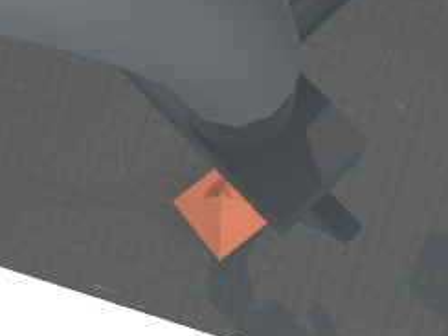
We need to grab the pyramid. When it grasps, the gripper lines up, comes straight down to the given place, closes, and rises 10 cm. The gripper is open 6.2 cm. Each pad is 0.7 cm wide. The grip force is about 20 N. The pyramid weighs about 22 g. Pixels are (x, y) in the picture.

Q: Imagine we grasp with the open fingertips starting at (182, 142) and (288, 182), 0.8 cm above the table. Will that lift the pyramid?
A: No
